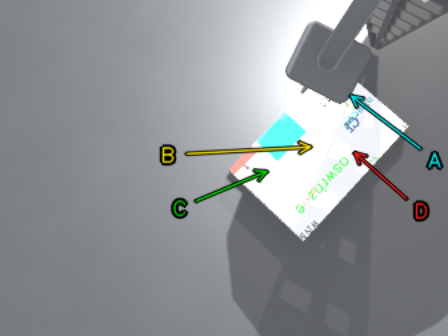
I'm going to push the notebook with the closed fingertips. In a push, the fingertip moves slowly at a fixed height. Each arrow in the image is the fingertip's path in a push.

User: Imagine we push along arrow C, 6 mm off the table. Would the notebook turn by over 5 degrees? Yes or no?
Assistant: No
